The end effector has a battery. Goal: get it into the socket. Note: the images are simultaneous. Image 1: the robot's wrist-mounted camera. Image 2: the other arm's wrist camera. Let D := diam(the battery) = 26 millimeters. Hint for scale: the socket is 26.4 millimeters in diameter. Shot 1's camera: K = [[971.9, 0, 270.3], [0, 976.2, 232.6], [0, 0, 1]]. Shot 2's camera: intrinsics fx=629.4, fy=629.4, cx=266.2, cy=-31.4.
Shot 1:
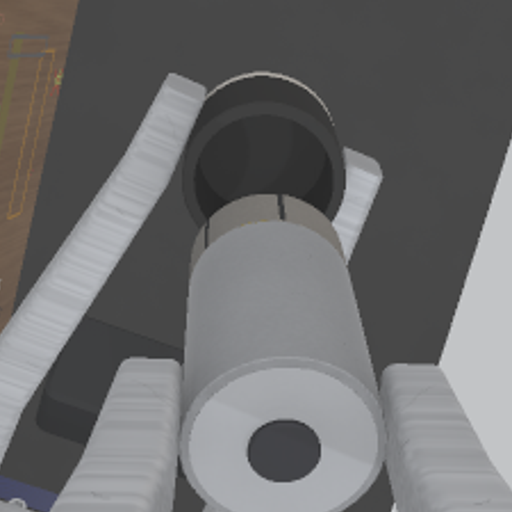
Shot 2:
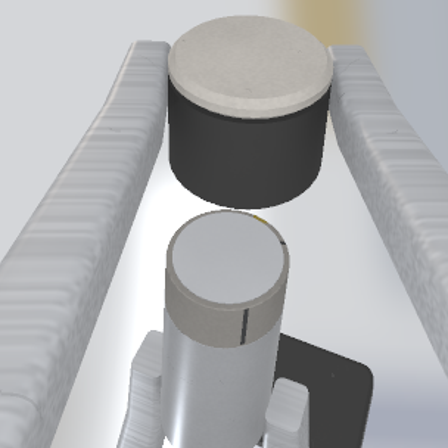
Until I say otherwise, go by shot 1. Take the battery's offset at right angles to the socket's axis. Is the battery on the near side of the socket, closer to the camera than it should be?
No

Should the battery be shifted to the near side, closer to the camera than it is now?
Yes

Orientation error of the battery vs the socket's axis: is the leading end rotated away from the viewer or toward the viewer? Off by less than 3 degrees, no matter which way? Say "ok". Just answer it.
ok
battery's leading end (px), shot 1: (267, 263)
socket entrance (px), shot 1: (264, 182)
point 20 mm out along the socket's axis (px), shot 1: (266, 223)
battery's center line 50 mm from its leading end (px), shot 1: (283, 447)
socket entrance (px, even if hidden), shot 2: (245, 152)
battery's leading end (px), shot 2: (228, 254)
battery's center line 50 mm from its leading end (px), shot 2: (214, 406)
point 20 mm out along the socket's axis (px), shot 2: (241, 224)
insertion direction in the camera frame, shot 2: [0.06, -0.91, -0.42]
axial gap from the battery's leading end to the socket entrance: 22 mm
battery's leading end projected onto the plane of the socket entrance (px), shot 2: (232, 172)
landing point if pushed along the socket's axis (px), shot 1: (264, 214)
